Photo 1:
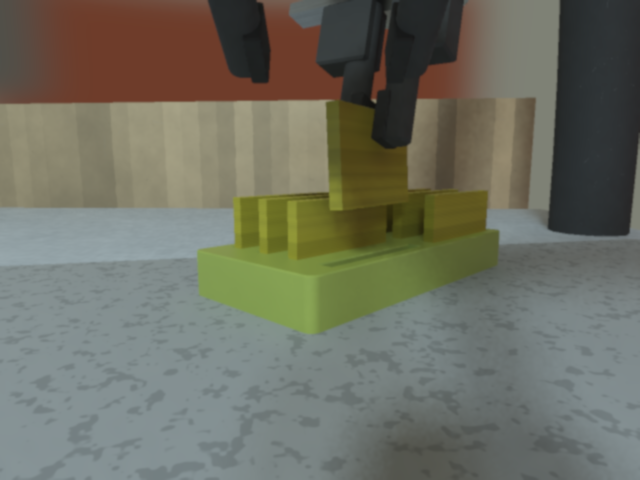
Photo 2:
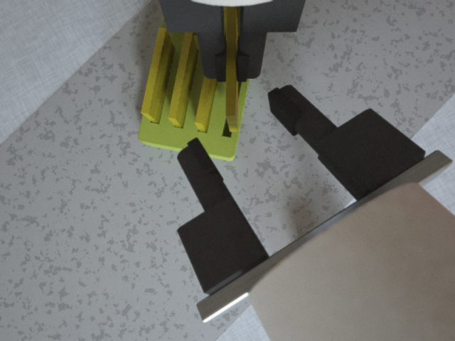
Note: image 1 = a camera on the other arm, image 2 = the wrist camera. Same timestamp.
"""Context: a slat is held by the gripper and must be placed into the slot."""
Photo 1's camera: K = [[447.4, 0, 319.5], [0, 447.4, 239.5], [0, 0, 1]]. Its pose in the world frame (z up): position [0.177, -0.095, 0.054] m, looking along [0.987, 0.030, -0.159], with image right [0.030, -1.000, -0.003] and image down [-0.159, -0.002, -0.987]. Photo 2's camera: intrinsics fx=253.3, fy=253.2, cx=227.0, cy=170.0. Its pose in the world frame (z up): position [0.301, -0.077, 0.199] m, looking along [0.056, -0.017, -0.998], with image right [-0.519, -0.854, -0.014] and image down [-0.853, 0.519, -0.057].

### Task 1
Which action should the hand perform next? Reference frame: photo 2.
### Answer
Tilt the slat's rear end 3 degrees to the right, pivoting on its leading end. Twist it 11 degrees clockwise, as seen from its rear end. Shift the slat 1 mm away from the viewer. Then slide it straight in.
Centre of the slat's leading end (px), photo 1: (374, 205)
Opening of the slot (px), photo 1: (374, 254)
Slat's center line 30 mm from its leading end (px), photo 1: (371, 127)
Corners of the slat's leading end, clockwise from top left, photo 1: (329, 210), (397, 202), (408, 201), (342, 210)
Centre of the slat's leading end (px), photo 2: (234, 88)
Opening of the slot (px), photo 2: (233, 96)
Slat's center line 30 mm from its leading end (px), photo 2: (231, 65)
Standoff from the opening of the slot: 20 mm
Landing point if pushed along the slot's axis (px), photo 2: (233, 98)
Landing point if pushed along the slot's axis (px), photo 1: (373, 254)
